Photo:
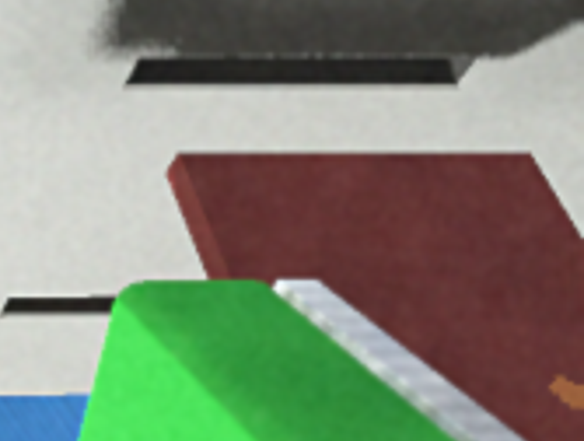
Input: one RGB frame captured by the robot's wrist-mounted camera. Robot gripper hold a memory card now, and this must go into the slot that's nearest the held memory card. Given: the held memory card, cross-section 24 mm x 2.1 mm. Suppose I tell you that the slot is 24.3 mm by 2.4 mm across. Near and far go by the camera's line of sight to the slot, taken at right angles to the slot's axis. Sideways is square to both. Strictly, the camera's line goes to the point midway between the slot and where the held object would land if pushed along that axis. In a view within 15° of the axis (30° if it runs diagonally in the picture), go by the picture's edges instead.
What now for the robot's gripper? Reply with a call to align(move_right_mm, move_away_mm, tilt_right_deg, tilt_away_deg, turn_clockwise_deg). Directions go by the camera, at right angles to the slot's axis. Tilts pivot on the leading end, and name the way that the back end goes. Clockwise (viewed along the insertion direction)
align(0.0, 0.1, 0, 0, 0)
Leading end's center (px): (345, 160)
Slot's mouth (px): (301, 74)
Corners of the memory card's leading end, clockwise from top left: (177, 149), (529, 149), (509, 171), (164, 171)
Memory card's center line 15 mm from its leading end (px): (435, 338)
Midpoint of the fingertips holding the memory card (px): (469, 406)
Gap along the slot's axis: 8.5 mm
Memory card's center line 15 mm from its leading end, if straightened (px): (436, 338)
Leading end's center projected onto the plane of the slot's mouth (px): (300, 73)
